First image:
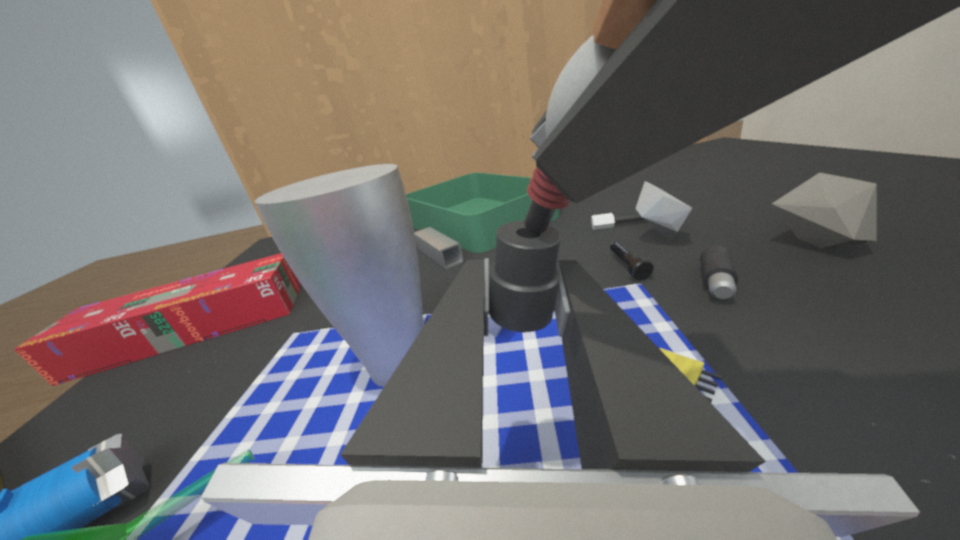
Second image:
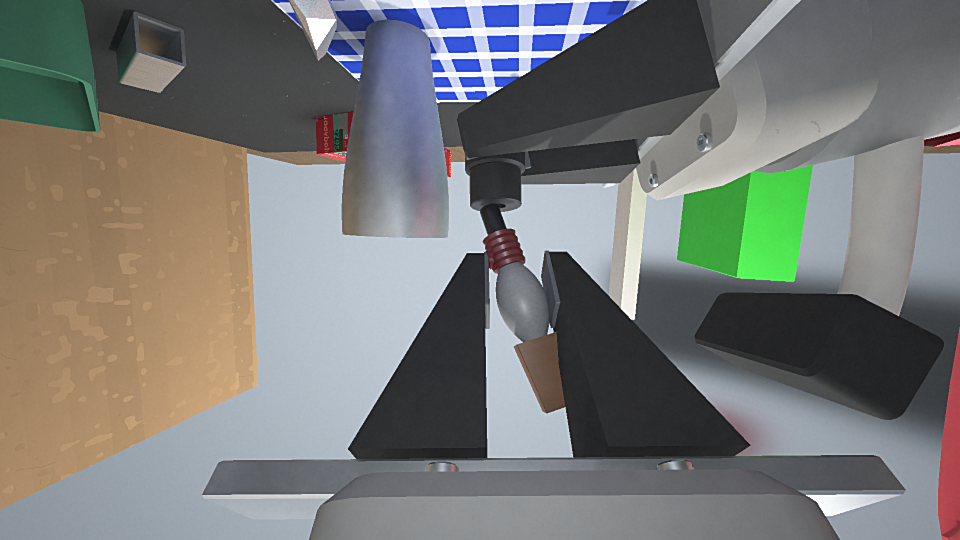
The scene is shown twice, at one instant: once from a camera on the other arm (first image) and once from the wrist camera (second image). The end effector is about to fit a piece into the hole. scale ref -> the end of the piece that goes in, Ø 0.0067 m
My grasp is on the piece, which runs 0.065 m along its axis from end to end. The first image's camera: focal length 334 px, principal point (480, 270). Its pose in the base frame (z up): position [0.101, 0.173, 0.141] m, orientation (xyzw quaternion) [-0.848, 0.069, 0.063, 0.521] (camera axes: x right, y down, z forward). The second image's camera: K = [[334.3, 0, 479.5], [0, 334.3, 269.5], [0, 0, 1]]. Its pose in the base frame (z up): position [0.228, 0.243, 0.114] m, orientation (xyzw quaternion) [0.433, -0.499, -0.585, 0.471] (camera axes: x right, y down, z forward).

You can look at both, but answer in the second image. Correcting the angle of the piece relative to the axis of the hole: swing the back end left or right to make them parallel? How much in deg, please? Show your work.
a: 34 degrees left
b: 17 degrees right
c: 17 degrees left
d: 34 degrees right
Tip at (488, 208)
50 mm back along its center line: (541, 354)
If it were straight, that would be at (491, 360)
The difference has a component of 47.6 px right
At about 3.24 px/mm, that's 47.6 / 3.24 = 14.7 mm
Its back end leans asin(14.7 / 50) = 17° that way, so its tip points left
Answer: c

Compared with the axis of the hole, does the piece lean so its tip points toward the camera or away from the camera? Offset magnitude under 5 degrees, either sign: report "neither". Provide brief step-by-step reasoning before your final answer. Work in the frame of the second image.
If it were straight, the piece would be seen about 75° from end-on
It's seen about 64° from end-on
Its back end leans 75 - 64 = 11° toward the camera, so its tip points away from the camera
Answer: Away

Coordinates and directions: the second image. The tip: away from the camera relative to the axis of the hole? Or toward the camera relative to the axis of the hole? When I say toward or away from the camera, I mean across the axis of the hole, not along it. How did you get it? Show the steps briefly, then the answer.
The second image: tip at (488, 208), hole at (495, 206)
The first image: tip at (535, 225), hole at (528, 232)
Let g be the gap along the axis, d the offset away from the second image's camera, and s the offset to the right in the second image
s ≈ -2.3 mm
In the second image it looks 0.7 mm out along the axis: 0.96 g + 0.26 d = 0.7
In the first image it looks 1.7 mm across the axis (right is positive): -1.0 d + 0.09 s = 1.7
Solving: g = 1.2 mm, d = -1.9 mm
Answer: Toward
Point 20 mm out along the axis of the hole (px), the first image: (536, 158)
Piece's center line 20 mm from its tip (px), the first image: (562, 163)
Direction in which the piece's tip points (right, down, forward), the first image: [-0.19, 0.63, 0.75]
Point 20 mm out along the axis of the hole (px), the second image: (496, 264)
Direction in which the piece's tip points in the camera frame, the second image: [-0.30, -0.91, 0.28]
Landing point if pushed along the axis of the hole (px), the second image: (488, 204)
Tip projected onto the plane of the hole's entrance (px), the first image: (534, 229)

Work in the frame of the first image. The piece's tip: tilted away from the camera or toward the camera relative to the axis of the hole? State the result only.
Away

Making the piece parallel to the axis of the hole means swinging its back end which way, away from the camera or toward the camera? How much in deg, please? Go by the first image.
16 degrees away
